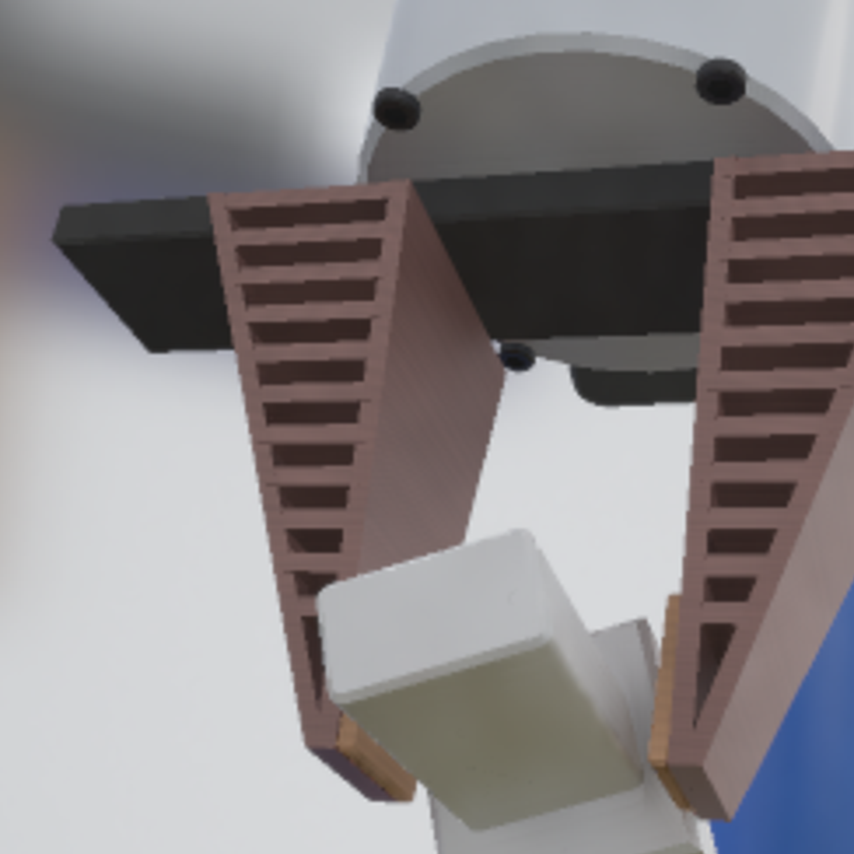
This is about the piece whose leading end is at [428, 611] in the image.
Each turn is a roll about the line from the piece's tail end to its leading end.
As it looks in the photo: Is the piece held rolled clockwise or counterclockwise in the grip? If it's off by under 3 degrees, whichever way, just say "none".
counterclockwise
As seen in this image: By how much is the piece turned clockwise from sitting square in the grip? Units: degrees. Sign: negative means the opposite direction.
-19
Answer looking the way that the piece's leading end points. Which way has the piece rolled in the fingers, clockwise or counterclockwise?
clockwise
